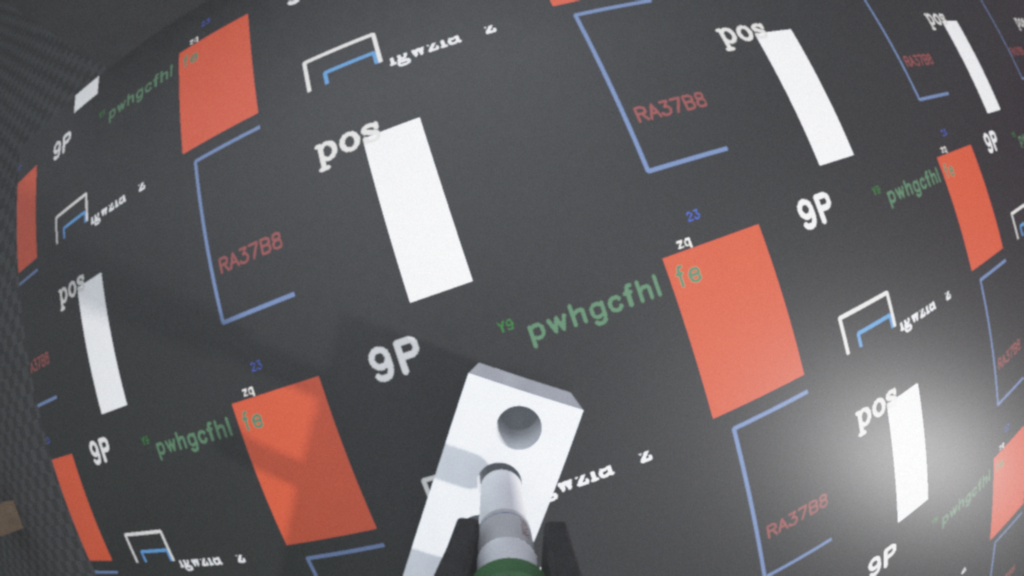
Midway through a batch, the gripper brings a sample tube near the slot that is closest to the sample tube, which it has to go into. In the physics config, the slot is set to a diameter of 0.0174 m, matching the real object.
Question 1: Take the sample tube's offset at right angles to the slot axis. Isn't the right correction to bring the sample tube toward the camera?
No
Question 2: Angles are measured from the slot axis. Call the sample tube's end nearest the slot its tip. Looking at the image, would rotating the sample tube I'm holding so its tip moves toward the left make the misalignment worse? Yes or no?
Yes
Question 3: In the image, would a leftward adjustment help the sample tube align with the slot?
Yes
